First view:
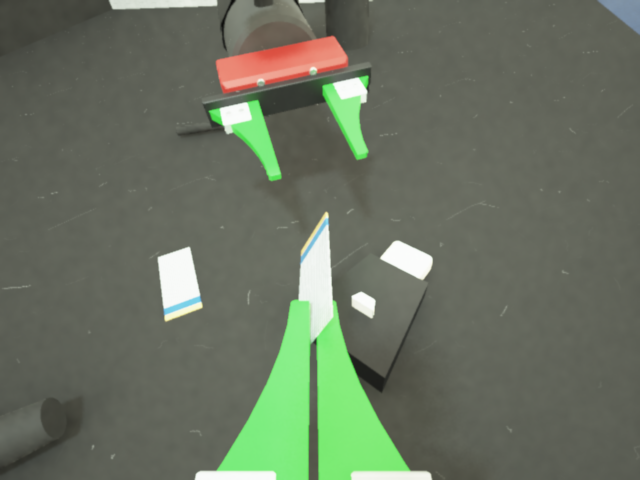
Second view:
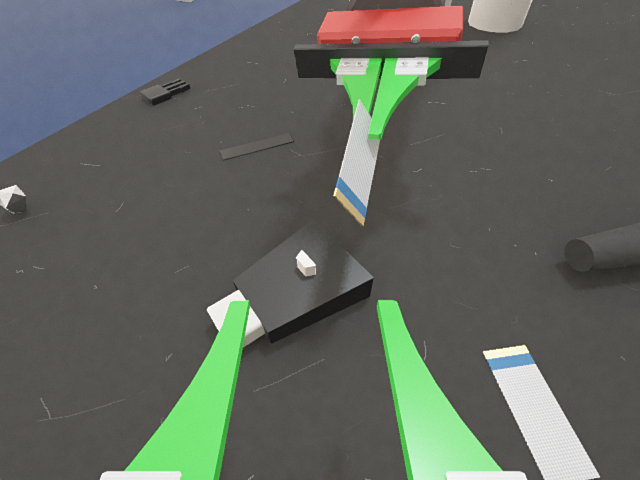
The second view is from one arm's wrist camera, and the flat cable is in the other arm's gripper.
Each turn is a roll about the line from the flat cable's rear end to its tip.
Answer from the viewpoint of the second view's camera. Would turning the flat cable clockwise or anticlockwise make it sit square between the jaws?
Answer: Clockwise

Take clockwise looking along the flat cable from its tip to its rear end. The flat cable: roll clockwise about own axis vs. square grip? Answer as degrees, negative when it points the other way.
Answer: -27.6

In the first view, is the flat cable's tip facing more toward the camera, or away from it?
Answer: Away

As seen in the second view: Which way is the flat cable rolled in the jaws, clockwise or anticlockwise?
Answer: Anticlockwise

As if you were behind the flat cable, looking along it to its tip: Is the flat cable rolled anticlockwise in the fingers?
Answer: No
